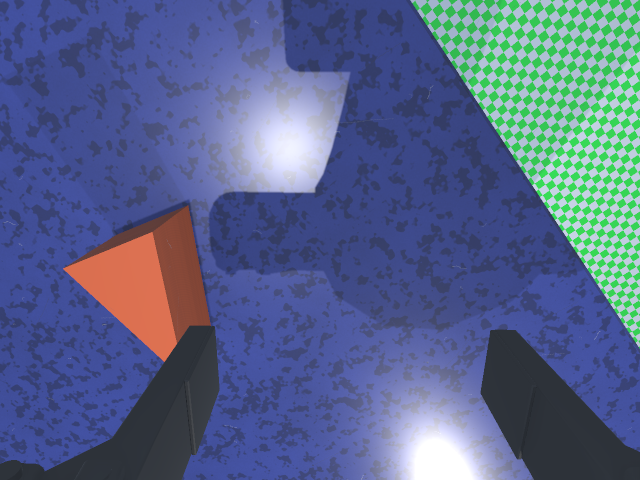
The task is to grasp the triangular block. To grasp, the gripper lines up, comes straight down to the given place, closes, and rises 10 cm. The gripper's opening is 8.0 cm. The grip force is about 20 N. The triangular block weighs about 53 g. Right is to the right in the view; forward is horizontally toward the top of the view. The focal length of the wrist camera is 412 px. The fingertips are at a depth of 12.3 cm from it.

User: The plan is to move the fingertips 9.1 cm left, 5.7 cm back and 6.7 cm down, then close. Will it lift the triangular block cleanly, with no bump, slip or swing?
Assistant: No

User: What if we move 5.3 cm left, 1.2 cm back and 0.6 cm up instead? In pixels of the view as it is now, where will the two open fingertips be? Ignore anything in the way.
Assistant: (38, 405) and (308, 408)
